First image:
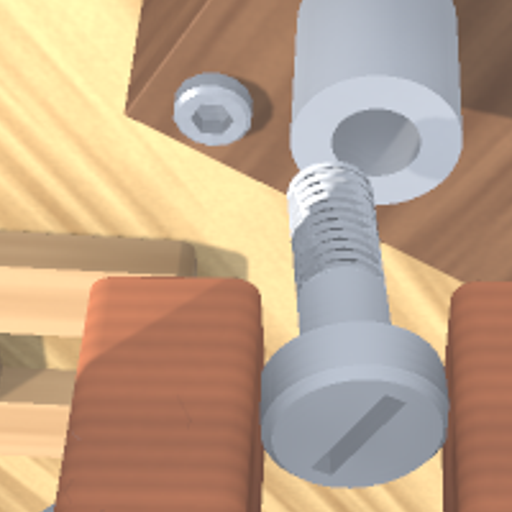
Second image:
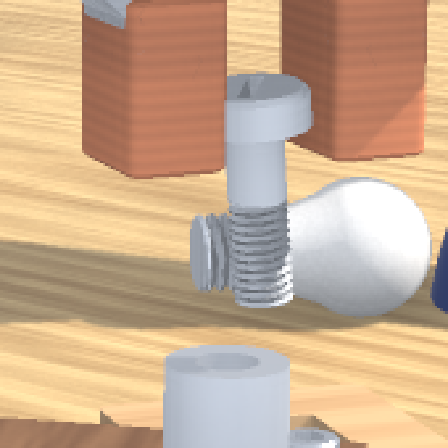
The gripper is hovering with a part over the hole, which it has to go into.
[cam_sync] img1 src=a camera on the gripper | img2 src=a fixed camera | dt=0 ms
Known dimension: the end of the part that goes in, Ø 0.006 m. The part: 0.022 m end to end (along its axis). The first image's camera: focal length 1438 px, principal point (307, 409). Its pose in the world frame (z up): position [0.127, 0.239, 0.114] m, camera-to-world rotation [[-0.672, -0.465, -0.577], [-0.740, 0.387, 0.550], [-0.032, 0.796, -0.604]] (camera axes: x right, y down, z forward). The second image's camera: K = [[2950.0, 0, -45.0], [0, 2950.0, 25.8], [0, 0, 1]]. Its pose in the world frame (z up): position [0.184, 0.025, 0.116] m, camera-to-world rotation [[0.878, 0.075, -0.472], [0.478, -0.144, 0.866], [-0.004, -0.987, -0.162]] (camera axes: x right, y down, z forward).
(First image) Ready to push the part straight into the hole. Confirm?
No. Tilt the part's rear end 6° left and 3° to the far side, pivoting on its tip. Shift the part 3.2 mm right and 1.4 mm to the far side. Then guide it straight in.
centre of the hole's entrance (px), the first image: (376, 143)
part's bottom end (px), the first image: (329, 191)
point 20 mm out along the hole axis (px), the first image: (375, 358)
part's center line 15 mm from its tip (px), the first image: (348, 353)
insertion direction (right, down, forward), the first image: [0.03, -0.80, 0.60]
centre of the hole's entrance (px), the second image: (227, 361)
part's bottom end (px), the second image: (263, 298)
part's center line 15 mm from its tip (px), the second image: (254, 152)
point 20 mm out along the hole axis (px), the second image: (229, 163)
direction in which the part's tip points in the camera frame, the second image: [0.08, 0.97, 0.24]
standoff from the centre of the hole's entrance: 6.4 mm
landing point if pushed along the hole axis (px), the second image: (262, 361)
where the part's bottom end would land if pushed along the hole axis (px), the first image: (331, 128)
